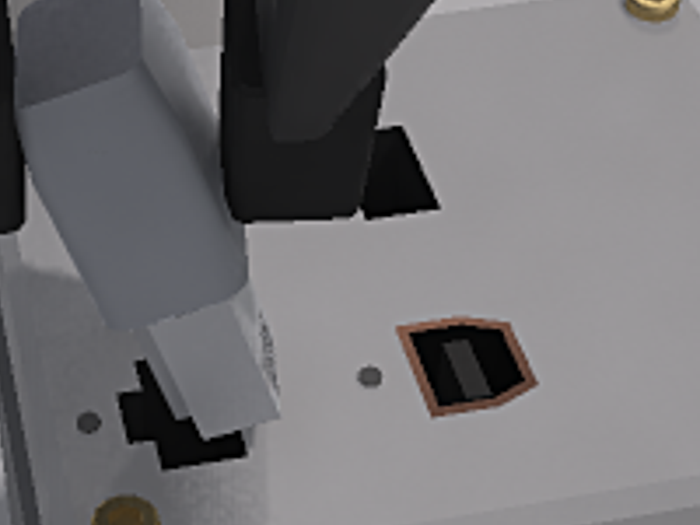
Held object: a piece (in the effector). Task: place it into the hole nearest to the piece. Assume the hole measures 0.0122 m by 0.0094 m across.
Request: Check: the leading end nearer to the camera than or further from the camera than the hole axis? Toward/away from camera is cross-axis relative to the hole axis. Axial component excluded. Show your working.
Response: Leading end at [239, 383], hole at [189, 407]
Gap along the axis ≈ 2.2 mm
Pushed straight in, it lands at [239, 401]
Its miss has a component of 7.0 px further from the camera
Scale that way ≈ 9.12 px/mm
Offset = 7.0 / 9.12 = 0.8 mm
=> Further
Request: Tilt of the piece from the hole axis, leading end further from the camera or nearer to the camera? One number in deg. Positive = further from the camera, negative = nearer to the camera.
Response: -7
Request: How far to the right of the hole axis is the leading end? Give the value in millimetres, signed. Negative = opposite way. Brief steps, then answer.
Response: Leading end at [239, 383], hole at [189, 407]
Gap along the axis ≈ 2.2 mm
Pushed straight in, it lands at [239, 401]
Its miss has a component of 49.1 px to the right
Scale that way ≈ 11.93 px/mm
Offset = 49.1 / 11.93 = 4.1 mm
=> 4.1
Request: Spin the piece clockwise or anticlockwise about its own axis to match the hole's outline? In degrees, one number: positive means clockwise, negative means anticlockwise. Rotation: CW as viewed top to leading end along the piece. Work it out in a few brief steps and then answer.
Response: Across its leading end, its midline runs from [189, 398] to [290, 369]
Matched to the hole, that would run from [190, 403] to [288, 364]
So it's rolled about 9° clockwise
=> -9
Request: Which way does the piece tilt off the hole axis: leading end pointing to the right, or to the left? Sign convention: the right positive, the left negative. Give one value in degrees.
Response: 20
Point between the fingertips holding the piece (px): [123, 173]
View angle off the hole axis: 40°
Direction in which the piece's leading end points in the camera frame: [0.38, 0.73, 0.56]
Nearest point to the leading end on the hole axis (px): [189, 390]
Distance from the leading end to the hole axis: 4.2 mm
